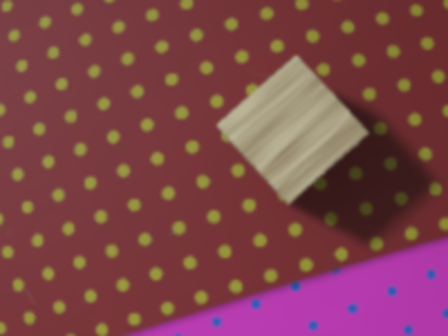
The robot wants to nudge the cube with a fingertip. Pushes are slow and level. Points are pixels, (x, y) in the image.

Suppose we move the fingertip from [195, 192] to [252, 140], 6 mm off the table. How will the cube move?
It slides, and turns clockwise by about 15° (seen from above).
